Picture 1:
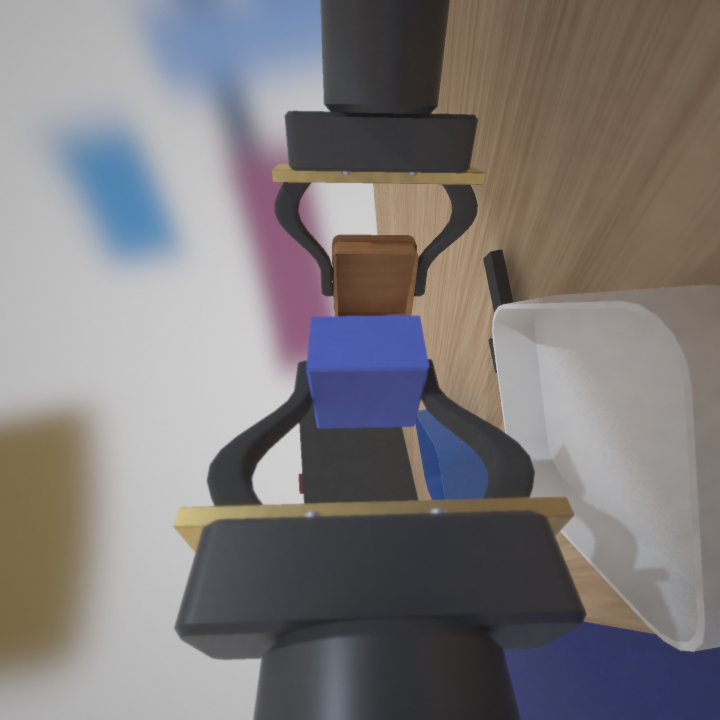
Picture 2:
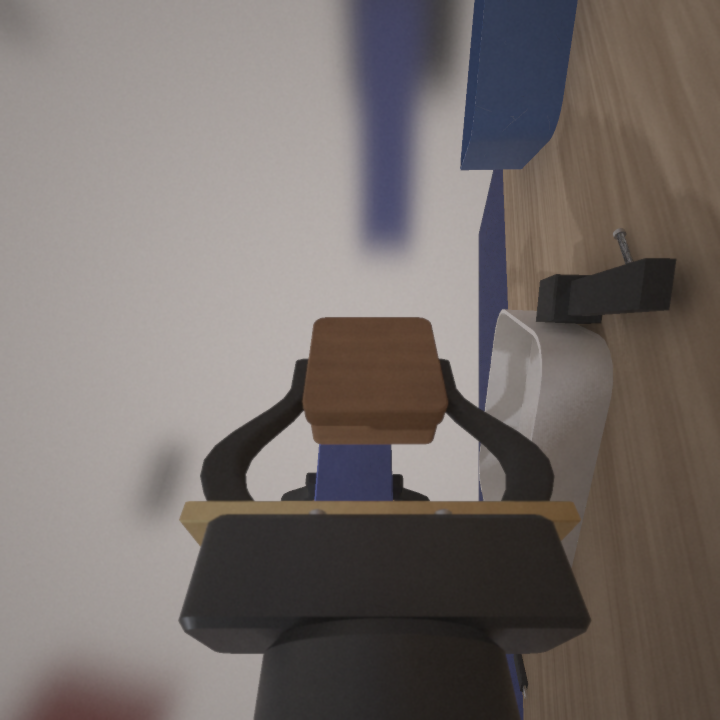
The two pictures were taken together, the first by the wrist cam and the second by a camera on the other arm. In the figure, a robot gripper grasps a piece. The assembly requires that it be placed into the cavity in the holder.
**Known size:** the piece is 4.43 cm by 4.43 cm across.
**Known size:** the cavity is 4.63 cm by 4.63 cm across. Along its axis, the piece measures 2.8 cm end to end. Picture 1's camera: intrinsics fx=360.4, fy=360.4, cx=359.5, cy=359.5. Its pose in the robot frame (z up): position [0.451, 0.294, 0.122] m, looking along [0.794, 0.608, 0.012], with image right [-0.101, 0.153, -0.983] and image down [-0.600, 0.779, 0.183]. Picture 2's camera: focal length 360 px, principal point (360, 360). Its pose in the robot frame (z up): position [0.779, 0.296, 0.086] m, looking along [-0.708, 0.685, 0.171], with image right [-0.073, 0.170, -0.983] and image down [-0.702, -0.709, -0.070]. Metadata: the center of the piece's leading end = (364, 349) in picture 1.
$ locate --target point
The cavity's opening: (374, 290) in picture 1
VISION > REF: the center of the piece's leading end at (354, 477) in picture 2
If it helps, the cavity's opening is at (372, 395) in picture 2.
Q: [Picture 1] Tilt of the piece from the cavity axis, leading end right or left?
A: right
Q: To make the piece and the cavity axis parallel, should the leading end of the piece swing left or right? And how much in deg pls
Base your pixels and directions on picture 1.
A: 2° left
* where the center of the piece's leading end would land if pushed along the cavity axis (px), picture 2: (352, 405)
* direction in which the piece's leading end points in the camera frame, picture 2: [0.00, -0.51, -0.86]
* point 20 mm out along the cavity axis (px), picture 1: (376, 306)
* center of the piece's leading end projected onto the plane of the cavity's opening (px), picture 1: (360, 282)
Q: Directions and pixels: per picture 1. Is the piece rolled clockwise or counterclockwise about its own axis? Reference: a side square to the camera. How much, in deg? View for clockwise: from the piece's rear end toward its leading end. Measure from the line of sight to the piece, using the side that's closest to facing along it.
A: 2° clockwise
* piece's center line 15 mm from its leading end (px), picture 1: (365, 376)
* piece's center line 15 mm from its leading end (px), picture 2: (354, 483)
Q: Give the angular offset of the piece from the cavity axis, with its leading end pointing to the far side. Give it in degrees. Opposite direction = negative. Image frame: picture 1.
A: -13
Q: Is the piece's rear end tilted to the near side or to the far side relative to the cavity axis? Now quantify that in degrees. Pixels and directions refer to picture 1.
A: 13° to the far side
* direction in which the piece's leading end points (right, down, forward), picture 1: [-0.02, -0.78, 0.63]
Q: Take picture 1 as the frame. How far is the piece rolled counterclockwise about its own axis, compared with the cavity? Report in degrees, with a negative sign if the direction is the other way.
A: 1
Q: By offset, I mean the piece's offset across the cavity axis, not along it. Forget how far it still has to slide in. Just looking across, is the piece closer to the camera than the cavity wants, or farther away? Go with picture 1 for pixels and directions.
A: closer
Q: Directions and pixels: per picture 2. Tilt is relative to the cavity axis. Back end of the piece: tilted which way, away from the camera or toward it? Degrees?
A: Away from the camera, 13°
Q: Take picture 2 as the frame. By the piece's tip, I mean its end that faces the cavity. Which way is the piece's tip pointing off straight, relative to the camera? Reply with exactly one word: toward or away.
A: toward
